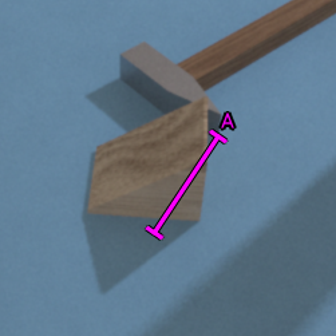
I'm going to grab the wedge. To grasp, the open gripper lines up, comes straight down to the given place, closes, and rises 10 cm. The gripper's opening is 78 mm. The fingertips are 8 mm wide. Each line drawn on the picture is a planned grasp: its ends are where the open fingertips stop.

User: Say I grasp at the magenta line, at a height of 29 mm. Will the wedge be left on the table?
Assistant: Yes.
